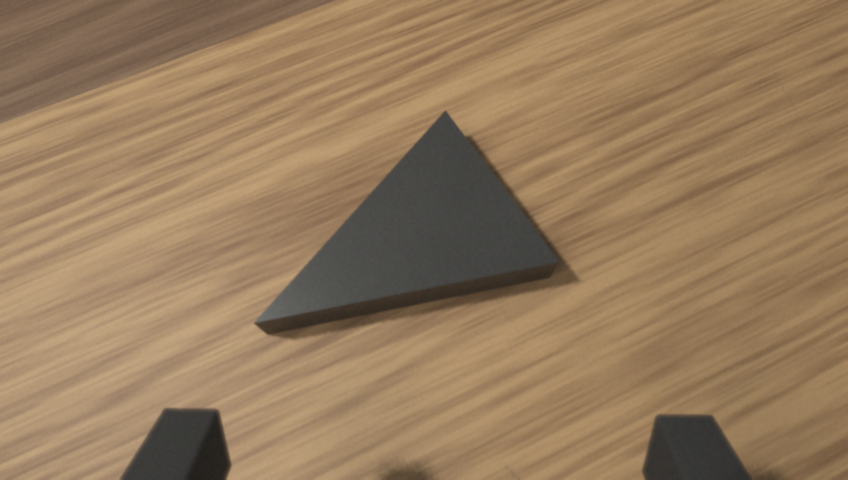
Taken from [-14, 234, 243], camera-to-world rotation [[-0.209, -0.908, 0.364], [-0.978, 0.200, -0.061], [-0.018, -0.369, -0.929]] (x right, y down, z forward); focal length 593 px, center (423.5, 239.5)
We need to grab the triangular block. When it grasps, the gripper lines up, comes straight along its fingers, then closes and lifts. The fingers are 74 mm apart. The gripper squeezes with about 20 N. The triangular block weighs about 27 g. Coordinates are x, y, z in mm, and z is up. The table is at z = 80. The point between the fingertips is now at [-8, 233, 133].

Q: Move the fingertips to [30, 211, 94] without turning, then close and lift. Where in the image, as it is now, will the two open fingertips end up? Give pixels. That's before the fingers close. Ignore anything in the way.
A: [343, 280] and [625, 282]

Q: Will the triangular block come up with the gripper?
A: No

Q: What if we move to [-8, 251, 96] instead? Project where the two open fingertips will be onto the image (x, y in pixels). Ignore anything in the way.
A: [198, 465] and [517, 470]

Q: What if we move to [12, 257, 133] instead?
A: [89, 355] and [487, 360]

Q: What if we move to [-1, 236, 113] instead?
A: [239, 412] and [590, 417]
